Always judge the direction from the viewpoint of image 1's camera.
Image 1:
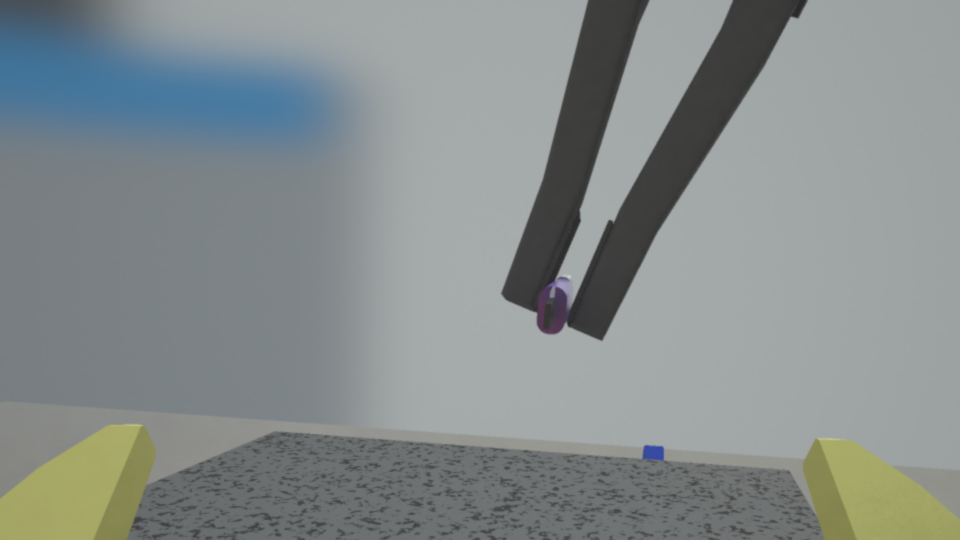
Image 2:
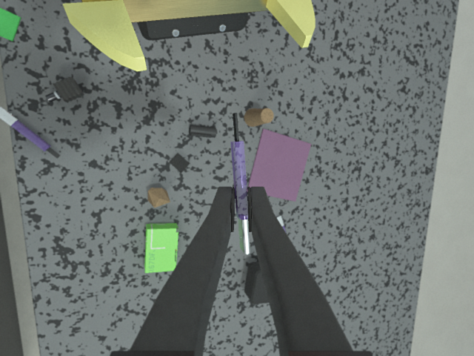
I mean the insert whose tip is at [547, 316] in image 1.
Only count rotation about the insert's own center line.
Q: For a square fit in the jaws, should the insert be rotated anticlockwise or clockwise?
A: Clockwise
